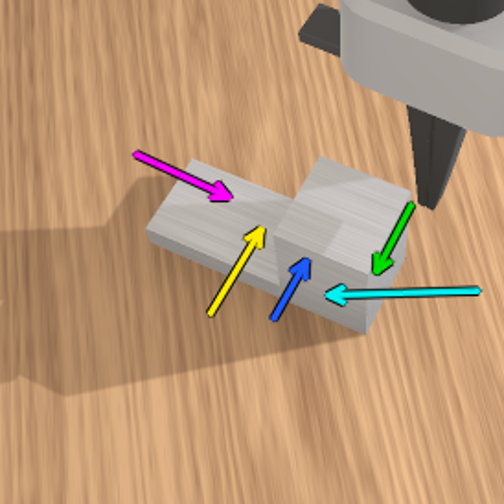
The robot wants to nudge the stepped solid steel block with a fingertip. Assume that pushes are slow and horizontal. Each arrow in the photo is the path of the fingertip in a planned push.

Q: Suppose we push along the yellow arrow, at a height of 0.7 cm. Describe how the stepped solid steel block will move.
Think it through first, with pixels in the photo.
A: The push goes from (210, 313) to (260, 229).
In the photo, it goes mostly up.
The center of mass is at (313, 241). Projected to the push's height, it's at (314, 259).
The push's line passes left of the center of mass.
Pushing up, left of the center of mass, turns it clockwise.
Answer: It slides, and turns clockwise by about 30° (seen from above).
